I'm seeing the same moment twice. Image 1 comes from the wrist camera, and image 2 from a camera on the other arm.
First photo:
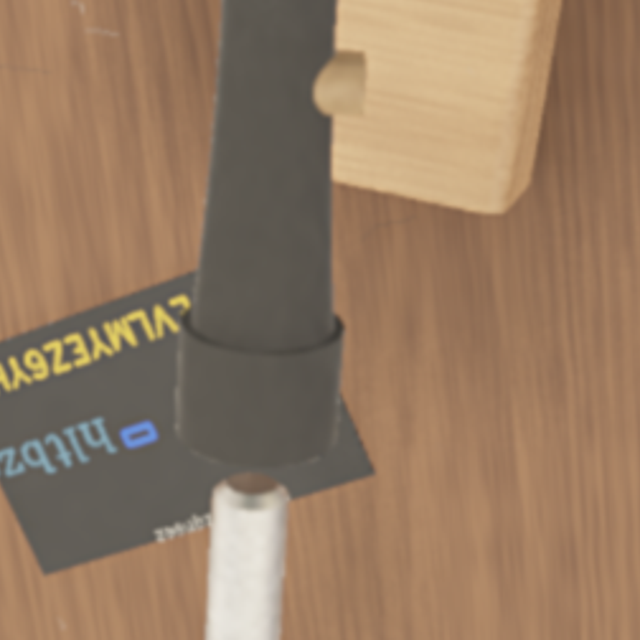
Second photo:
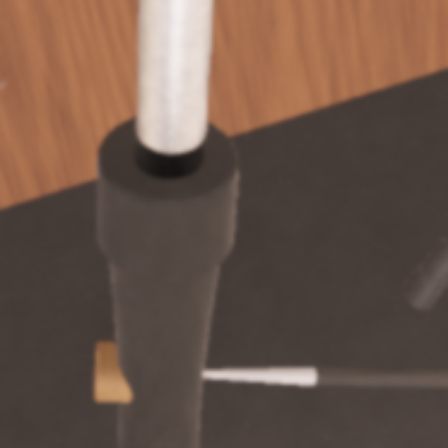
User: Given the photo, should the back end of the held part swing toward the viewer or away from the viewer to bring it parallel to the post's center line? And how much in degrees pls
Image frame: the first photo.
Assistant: Away, 1.2°
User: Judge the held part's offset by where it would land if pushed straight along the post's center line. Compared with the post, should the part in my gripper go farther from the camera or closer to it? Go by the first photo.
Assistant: It should go closer to the camera.
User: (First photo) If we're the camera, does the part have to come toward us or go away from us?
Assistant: toward us
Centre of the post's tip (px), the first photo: [251, 484]
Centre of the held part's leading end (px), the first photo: [256, 435]
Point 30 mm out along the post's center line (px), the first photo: [276, 54]
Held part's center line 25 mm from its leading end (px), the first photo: [275, 81]
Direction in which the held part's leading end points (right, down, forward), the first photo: [-0.07, 0.90, 0.43]
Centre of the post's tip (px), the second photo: [170, 137]
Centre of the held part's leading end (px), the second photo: [168, 155]
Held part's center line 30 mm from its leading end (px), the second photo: [159, 409]
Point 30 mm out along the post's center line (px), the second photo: [160, 393]
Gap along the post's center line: 3.1 mm
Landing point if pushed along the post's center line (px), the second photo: [169, 125]
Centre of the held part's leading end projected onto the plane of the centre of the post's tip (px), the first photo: [254, 475]
